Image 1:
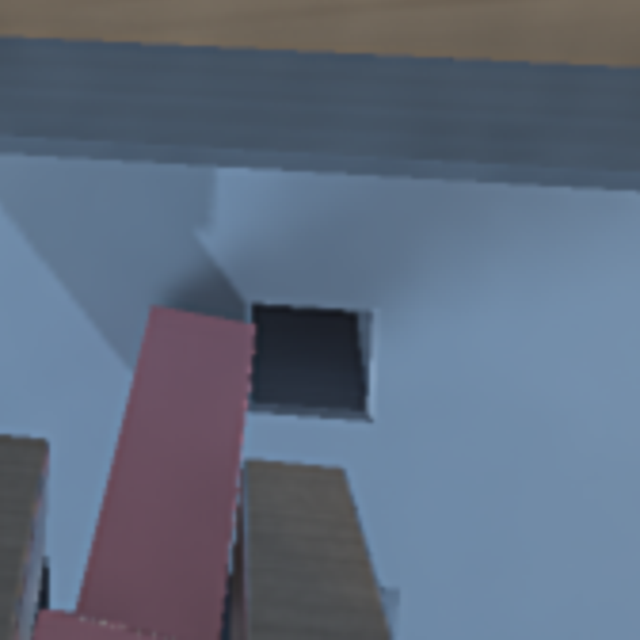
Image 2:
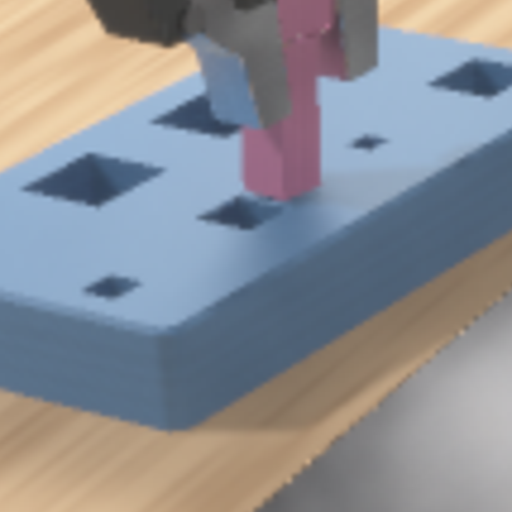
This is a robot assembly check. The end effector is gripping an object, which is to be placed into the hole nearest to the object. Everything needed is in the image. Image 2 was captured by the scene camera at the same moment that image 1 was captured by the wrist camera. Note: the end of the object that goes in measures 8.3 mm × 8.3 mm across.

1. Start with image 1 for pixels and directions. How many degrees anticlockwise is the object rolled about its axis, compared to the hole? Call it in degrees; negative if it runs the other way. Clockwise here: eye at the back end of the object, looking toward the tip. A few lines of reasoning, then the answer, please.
Across its tip, its midline runs from [147, 349] to [250, 369]
Matched to the hole, that would run from [147, 352] to [250, 366]
So it's rolled about 4° clockwise
=> -4
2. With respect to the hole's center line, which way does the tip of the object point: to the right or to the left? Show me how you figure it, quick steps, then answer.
Tip at [198, 359]
20 mm back along its center line: [152, 620]
If it were straight, that would be at [177, 629]
The difference has a component of 25.2 px to the left
At about 16.39 px/mm, that's 25.2 / 16.39 = 1.5 mm
Its back end leans asin(1.5 / 20) = 4° that way, so its tip points to the right
=> right
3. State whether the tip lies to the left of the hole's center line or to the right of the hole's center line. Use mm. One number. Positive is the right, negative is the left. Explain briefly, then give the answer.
Tip at [198, 359], hole at [310, 362]
Gap along the axis ≈ 0.5 mm
Pushed straight in, it lands at [199, 354]
Its miss has a component of 111.4 px to the left
Scale that way ≈ 12.58 px/mm
Offset = 111.4 / 12.58 = 8.9 mm
=> -8.9
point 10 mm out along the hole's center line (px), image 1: [316, 480]
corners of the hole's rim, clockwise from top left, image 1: [251, 307], [373, 316], [368, 416], [249, 407]
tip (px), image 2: [282, 187]
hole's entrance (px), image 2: [245, 212]
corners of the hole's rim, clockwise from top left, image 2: [199, 218], [240, 195], [290, 205], [249, 229]
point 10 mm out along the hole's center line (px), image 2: [238, 149]
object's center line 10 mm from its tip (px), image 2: [280, 124]
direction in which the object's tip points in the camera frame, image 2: [0.00, 0.96, 0.27]
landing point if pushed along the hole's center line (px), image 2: [282, 190]
